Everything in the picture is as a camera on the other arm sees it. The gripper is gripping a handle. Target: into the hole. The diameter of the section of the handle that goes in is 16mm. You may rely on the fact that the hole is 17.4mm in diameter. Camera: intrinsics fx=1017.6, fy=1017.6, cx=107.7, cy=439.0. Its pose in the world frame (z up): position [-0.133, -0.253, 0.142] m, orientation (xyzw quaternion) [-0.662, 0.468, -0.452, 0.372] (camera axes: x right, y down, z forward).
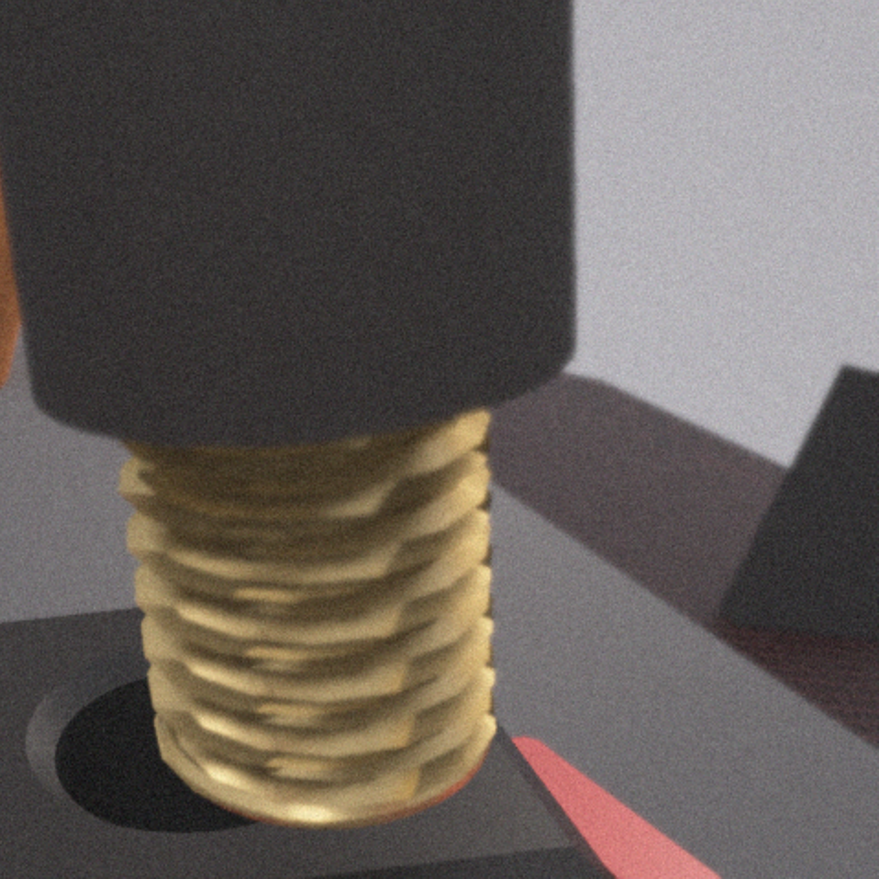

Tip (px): (320,722)
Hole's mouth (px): (190,721)
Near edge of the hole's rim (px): (187,812)
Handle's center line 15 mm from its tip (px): (295,426)
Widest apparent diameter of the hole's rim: 280 px
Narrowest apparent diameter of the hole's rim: 161 px
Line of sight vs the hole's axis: 57°
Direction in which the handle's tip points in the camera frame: [0.14, 0.93, 0.33]
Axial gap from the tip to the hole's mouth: 8.0 mm
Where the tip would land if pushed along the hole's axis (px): (325,861)
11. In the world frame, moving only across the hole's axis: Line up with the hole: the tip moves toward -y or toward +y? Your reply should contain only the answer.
+y
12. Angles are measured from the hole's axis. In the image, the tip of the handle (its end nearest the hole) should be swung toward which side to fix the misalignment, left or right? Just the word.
left
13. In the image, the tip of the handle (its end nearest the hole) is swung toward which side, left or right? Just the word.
right
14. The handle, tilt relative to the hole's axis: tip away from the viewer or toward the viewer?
Away
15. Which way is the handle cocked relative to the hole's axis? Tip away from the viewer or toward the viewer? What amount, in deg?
Away, 2°
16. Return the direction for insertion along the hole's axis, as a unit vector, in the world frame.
[0.03, -0.34, -0.94]
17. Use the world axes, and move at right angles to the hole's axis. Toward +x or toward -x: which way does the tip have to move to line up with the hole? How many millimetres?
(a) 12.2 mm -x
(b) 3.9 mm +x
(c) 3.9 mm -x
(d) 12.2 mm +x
d
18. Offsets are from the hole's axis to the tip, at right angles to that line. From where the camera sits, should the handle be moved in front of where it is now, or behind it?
behind
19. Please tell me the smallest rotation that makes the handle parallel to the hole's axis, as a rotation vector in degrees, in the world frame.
[2, 2, -1]
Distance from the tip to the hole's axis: 14.4 mm
